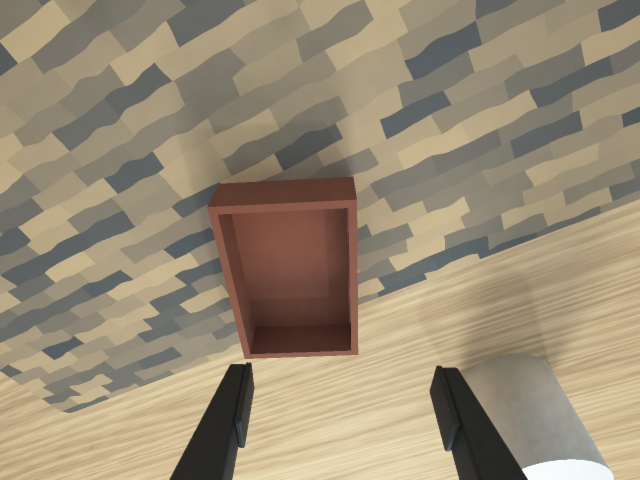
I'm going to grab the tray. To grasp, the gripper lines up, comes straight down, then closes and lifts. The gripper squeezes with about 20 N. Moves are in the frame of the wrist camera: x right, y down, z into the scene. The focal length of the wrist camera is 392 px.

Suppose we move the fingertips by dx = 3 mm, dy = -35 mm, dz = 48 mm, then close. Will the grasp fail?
Yes
